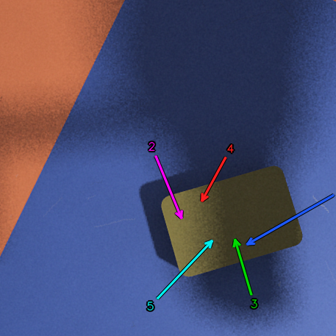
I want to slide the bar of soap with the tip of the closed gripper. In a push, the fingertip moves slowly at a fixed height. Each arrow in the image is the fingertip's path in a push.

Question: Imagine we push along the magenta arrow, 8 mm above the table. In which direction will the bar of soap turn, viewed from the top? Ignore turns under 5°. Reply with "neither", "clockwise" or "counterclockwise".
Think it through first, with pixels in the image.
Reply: The push goes from [155, 156] to [181, 217].
In the image, it goes mostly down.
The center of mass is at [229, 220].
The push's line passes left of the center of mass.
Pushing down, left of the center of mass, turns it counterclockwise.
Answer: counterclockwise
